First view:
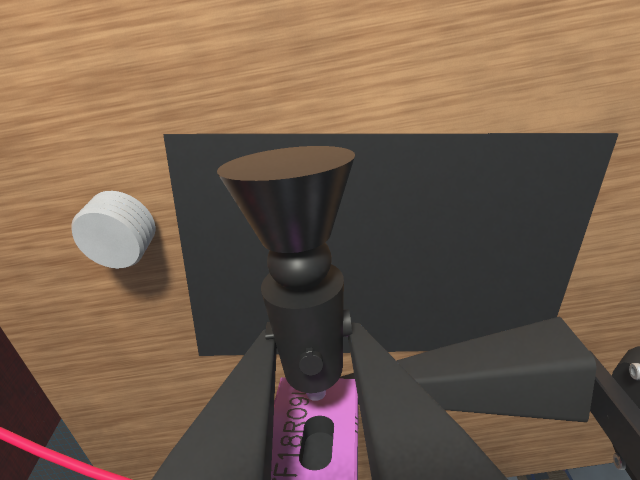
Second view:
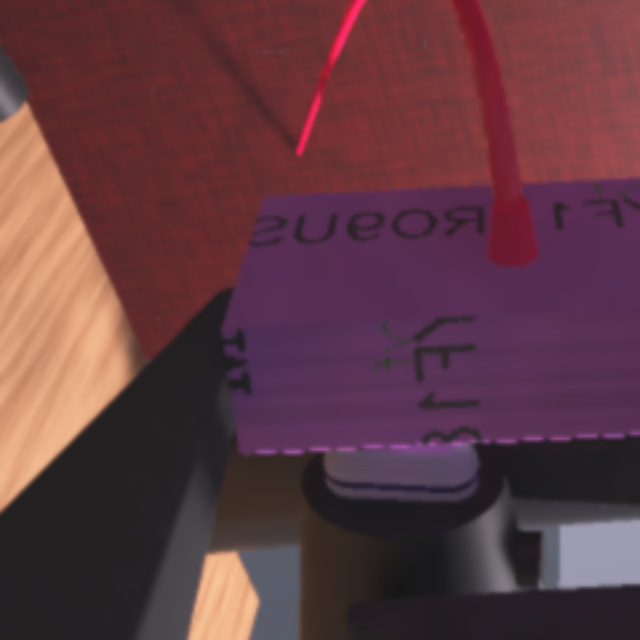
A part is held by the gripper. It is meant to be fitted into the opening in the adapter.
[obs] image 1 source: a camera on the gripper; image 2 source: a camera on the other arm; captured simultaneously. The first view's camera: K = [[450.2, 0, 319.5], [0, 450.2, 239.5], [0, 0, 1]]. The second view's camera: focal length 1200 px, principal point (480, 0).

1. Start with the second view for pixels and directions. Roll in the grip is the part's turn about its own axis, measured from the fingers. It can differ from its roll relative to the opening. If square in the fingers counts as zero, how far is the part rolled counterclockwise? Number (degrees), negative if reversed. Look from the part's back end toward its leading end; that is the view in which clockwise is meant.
0
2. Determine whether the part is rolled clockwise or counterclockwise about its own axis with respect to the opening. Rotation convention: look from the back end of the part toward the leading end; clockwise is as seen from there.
counterclockwise
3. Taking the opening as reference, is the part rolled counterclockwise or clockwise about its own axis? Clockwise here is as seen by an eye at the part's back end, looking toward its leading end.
counterclockwise
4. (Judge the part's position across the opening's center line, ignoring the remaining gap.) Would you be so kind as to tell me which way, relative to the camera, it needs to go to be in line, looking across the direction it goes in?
Toward the camera
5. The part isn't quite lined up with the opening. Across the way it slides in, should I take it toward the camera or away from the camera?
toward
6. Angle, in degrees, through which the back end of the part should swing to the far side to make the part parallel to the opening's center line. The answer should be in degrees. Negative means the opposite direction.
-4
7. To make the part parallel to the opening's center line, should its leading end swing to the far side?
yes
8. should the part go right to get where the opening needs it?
yes
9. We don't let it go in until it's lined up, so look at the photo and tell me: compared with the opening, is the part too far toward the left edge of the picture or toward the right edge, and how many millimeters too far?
Toward the left edge, 14.3 mm
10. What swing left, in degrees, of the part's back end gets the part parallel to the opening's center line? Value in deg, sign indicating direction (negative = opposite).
1
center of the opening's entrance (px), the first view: (317, 440)
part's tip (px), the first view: (315, 384)
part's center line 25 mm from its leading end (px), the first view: (306, 314)
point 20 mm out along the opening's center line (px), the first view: (314, 383)
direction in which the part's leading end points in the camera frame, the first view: [0.10, 0.93, 0.34]
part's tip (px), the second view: (398, 434)
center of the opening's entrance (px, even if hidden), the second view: (518, 375)
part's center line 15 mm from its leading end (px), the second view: (408, 530)
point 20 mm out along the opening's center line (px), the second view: (525, 516)
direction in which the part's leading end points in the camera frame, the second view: [-0.06, -0.92, -0.39]
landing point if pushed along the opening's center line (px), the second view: (392, 374)
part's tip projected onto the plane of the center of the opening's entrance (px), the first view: (316, 406)
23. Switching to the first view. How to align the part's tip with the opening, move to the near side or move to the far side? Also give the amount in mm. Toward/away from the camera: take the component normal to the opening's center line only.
14.4 mm to the near side
